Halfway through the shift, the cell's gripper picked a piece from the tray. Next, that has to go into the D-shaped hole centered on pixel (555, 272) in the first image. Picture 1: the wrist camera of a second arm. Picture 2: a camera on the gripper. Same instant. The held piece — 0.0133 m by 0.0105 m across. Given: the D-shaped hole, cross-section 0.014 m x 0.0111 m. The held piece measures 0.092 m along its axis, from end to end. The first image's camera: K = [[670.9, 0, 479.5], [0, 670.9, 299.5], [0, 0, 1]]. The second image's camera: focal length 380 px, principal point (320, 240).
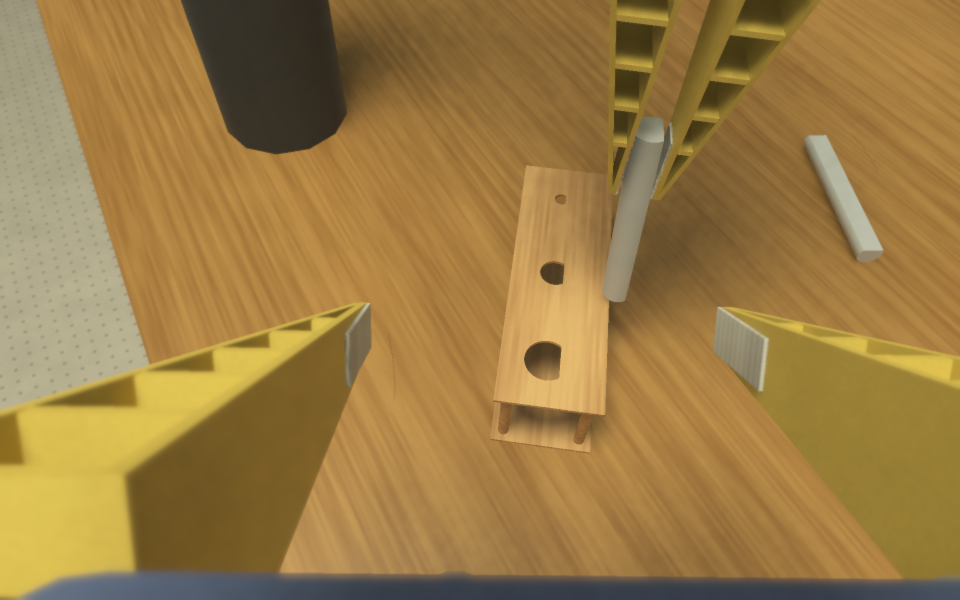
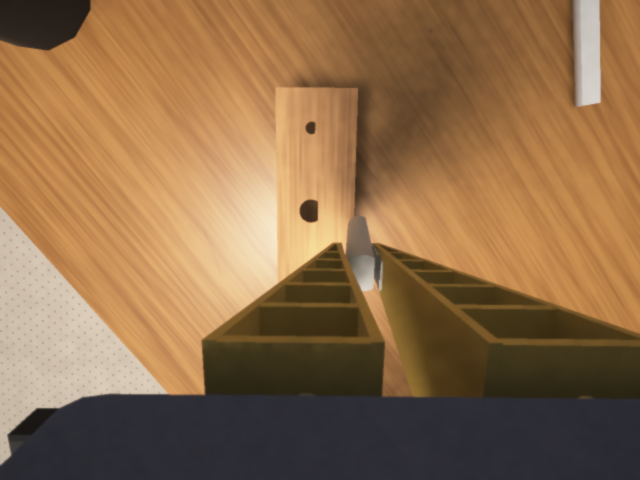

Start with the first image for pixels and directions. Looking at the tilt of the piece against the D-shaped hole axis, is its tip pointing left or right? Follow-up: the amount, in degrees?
Right, 3 degrees

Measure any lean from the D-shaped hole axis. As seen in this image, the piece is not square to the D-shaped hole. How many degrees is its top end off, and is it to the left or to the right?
3 degrees, to the left

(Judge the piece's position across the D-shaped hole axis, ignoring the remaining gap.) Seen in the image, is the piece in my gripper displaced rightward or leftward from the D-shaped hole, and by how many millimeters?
Rightward, 29.3 mm

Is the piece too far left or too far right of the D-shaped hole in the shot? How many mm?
Right, 29.3 mm

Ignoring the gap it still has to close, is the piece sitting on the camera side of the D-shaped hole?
Yes

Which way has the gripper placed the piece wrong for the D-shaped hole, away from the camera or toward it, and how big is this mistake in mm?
Toward the camera, 4.1 mm.

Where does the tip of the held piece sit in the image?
(616, 290)

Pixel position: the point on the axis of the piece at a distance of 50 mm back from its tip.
(633, 214)

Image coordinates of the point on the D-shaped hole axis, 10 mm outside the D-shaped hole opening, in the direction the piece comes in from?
(557, 259)

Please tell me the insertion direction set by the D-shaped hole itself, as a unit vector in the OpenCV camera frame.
[-0.02, 0.57, 0.82]

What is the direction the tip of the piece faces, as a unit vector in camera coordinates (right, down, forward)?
[0.03, 0.58, 0.81]

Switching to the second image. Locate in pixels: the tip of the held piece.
(358, 226)

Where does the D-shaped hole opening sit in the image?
(311, 211)

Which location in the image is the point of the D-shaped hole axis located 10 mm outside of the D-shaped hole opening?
(310, 213)

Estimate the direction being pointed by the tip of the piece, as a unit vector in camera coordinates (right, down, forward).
[0.08, -0.21, 0.97]

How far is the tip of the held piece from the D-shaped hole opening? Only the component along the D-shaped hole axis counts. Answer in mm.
3.5 mm

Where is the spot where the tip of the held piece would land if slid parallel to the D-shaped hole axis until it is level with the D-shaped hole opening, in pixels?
(358, 225)

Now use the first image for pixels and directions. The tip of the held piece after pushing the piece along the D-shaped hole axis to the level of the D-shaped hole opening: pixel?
(615, 294)
